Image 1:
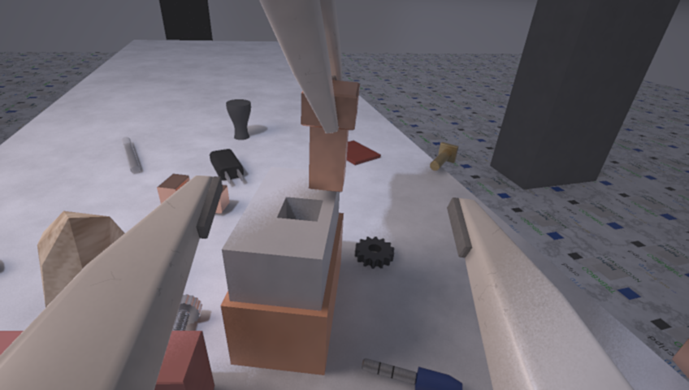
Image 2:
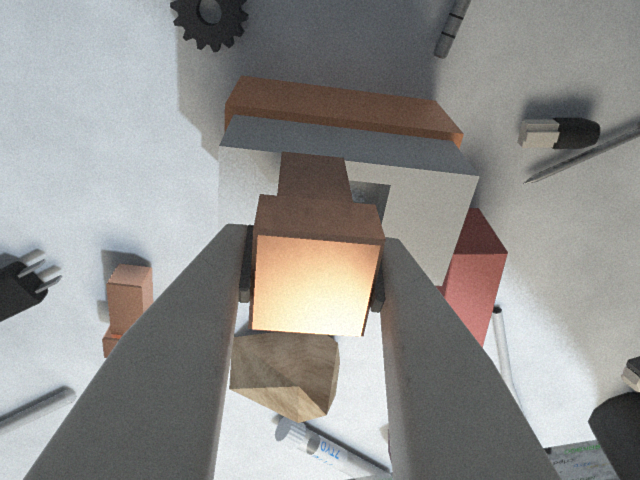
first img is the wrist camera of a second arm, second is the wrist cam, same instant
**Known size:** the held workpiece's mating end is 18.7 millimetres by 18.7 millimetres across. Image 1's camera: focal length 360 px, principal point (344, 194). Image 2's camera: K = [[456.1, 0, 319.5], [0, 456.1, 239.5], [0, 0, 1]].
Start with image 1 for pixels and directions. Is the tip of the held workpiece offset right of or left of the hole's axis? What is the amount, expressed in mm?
Right, 14.5 mm

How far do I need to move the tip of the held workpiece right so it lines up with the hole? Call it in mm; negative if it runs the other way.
-14.5

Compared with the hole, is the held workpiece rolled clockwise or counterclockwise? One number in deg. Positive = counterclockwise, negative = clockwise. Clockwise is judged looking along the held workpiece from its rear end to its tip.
1

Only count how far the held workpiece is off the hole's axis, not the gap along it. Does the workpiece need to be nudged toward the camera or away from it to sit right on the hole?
Toward it

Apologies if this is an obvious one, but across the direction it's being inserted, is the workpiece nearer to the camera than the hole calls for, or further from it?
further
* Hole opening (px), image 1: (300, 208)
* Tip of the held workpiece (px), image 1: (327, 182)
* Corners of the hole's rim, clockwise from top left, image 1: (285, 196), (323, 200), (317, 221), (276, 217)
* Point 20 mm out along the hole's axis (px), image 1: (300, 175)
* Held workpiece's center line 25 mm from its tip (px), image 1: (329, 142)
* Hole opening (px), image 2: (353, 209)
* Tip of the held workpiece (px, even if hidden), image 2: (309, 182)
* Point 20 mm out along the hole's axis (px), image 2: (359, 240)
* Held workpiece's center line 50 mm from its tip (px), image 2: (312, 276)
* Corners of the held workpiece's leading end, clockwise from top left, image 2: (284, 153), (340, 158), (333, 209), (280, 204)
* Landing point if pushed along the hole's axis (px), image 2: (309, 171)
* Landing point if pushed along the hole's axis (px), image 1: (327, 195)

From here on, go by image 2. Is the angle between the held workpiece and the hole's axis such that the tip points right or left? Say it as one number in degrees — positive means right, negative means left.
-1

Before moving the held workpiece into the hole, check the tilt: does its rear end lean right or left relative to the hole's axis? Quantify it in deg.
Right, 1°
